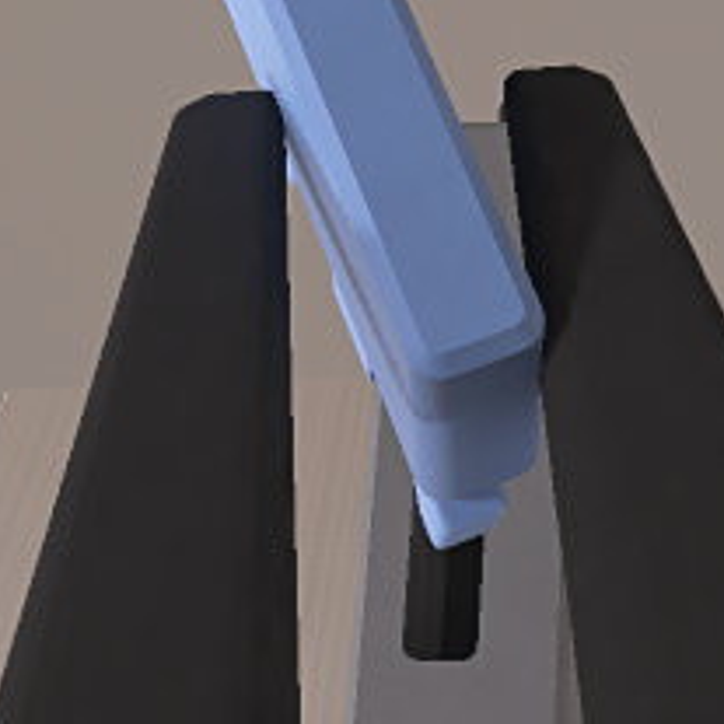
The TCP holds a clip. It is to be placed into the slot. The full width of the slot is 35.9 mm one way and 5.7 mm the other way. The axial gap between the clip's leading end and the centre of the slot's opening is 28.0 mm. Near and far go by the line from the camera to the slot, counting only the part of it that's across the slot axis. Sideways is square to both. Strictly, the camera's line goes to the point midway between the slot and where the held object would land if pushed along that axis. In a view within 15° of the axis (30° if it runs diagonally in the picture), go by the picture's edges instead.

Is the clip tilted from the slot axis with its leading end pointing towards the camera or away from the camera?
away
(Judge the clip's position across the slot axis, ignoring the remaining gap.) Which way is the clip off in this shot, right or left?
It's off to the left.
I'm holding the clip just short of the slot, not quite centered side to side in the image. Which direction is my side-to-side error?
Leftward.
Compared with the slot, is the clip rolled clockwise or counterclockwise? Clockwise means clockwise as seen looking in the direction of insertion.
counterclockwise
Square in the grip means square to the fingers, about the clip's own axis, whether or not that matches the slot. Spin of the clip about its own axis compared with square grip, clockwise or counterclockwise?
counterclockwise
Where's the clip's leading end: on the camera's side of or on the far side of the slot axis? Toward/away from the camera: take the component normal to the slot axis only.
camera's side
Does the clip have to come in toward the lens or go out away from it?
out
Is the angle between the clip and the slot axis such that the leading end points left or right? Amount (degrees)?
6 deg left
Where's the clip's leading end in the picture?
(384, 328)
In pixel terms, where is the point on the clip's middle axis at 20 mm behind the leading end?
(371, 200)
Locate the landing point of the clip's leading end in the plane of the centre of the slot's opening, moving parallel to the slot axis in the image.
(441, 470)
